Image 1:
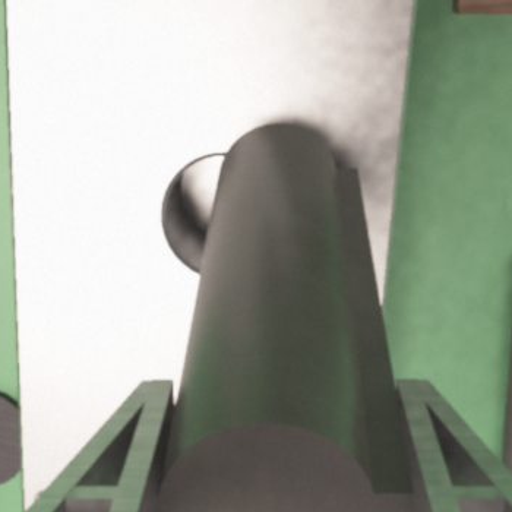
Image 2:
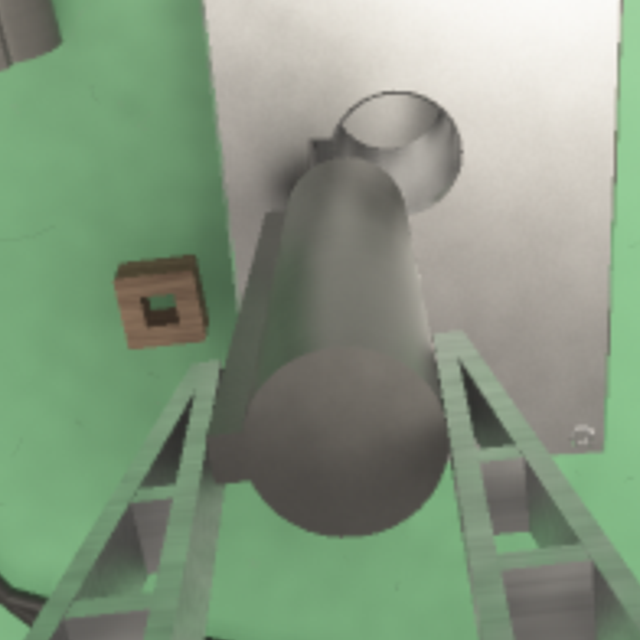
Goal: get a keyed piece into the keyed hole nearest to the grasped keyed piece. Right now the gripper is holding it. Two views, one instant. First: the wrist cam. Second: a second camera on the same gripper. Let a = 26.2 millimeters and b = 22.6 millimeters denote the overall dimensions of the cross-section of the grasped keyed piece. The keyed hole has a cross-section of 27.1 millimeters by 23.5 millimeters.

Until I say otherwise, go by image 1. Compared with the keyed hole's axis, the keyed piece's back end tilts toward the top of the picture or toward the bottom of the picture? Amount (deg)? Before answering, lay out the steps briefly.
Leading end at (277, 183)
50 mm back along its center line: (274, 293)
If it were straight, that would be at (276, 237)
The difference has a component of 57.5 px toward the bottom of the picture
At about 6.79 px/mm, that's 57.5 / 6.79 = 8.5 mm
Its back end leans asin(8.5 / 50) = 10° that way, so its leading end points toward the top of the picture
Answer: Down, 10°
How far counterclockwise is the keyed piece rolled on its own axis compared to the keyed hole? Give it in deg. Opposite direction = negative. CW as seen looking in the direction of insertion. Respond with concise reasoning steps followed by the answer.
Across its leading end, its midline runs from (208, 183) to (347, 183)
Matched to the keyed hole, that would run from (208, 179) to (347, 188)
So it's rolled about 4° counterclockwise
Answer: +4
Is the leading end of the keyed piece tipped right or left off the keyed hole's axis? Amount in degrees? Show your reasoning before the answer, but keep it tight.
Leading end at (277, 183)
50 mm back along its center line: (274, 293)
If it were straight, that would be at (276, 237)
The difference has a component of 2.6 px left
At about 6.86 px/mm, that's 2.6 / 6.86 = 0.4 mm
Its back end leans asin(0.4 / 50) = 0° that way
Answer: 0°
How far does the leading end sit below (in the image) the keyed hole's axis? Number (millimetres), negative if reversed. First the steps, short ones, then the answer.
Leading end at (277, 183), keyed hole at (224, 218)
Gap along the axis ≈ 8.0 mm
Pushed straight in, it lands at (277, 177)
Its miss has a component of 40.5 px toward the top of the picture
Scale that way ≈ 5.17 px/mm
Offset = 40.5 / 5.17 = 7.8 mm
Answer: -7.8
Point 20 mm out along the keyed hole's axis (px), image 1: (218, 238)
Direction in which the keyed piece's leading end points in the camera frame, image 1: [0.00, -0.54, 0.84]
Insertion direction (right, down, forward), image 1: [0.00, -0.39, 0.92]
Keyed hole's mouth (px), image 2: (395, 155)
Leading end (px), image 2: (346, 217)
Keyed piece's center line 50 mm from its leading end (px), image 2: (346, 294)
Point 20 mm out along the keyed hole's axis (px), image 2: (401, 195)
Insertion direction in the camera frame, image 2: [0.00, -0.48, 0.88]
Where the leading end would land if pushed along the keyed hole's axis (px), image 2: (345, 200)
